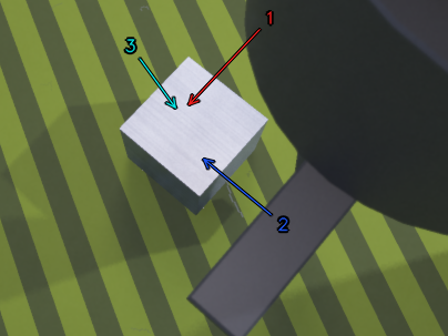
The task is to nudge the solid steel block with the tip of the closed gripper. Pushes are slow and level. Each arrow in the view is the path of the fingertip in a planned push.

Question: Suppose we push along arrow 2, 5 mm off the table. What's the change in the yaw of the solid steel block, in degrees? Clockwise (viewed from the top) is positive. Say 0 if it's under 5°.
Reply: 0
